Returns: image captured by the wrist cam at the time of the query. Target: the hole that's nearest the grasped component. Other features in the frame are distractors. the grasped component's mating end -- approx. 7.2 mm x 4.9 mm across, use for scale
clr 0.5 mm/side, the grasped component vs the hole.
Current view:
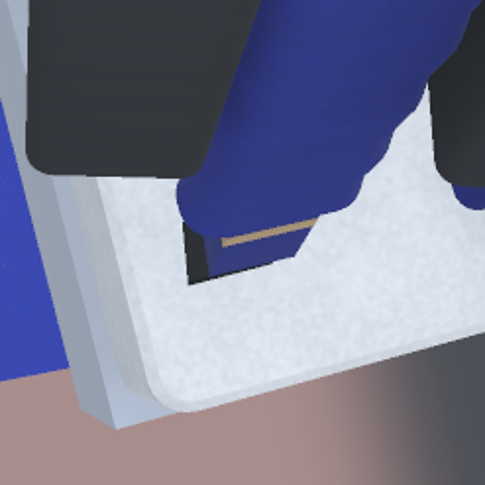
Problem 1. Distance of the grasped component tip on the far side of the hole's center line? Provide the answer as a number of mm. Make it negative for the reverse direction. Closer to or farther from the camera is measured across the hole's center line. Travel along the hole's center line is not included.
-1.8

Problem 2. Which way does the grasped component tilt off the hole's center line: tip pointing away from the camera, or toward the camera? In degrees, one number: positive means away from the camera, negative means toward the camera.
1

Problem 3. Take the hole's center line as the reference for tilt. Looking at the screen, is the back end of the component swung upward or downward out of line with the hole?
upward

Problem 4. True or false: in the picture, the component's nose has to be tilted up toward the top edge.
True

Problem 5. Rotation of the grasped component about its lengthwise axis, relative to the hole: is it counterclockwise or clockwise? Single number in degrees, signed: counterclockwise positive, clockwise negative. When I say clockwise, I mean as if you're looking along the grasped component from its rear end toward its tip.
-2
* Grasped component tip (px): [242, 241]
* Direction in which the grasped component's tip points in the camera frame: [-0.04, 0.26, 0.96]
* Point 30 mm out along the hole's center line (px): [345, 219]
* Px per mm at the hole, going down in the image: 10.9
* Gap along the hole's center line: 12.0 mm
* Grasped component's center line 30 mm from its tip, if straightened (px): [396, 209]
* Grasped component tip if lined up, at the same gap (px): [263, 236]
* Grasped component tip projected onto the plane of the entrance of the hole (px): [204, 248]
